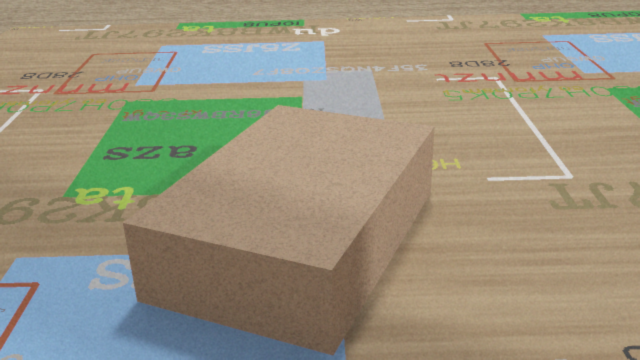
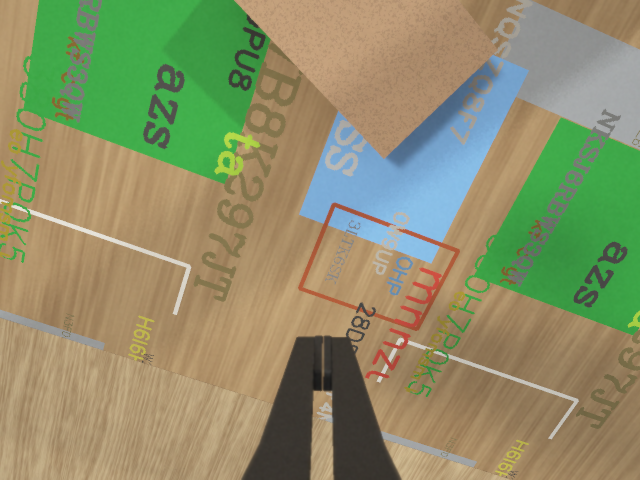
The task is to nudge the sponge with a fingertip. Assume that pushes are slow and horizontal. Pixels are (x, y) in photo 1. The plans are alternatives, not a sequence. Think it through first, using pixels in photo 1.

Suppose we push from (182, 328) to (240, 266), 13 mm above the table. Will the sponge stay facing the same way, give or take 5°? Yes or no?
Center of mass: (300, 205)
Looking along the push, its line passes 1 mm left of the center of mass.
That leaves almost no lever to turn it.
Answer: Yes

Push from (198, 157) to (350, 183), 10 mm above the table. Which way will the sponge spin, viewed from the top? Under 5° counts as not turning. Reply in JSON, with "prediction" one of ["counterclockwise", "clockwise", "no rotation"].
Center of mass: (300, 205)
Looking along the push, its line passes 23 mm left of the center of mass.
Pushing on the left turns it clockwise.
Answer: {"prediction": "clockwise"}

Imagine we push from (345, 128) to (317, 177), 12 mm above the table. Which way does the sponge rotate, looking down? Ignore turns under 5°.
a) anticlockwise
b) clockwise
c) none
Center of mass: (300, 205)
The line of the push goes through the center of mass.
That leaves almost no lever to turn it.
Answer: c

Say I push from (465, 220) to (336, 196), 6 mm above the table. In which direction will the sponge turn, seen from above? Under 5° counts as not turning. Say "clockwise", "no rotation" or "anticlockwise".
Center of mass: (300, 205)
Looking along the push, its line passes 22 mm right of the center of mass.
Pushing on the right turns it counterclockwise.
Answer: anticlockwise

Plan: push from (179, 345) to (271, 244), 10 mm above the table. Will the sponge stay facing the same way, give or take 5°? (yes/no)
Center of mass: (300, 205)
The line of the push goes through the center of mass.
That leaves almost no lever to turn it.
Answer: yes
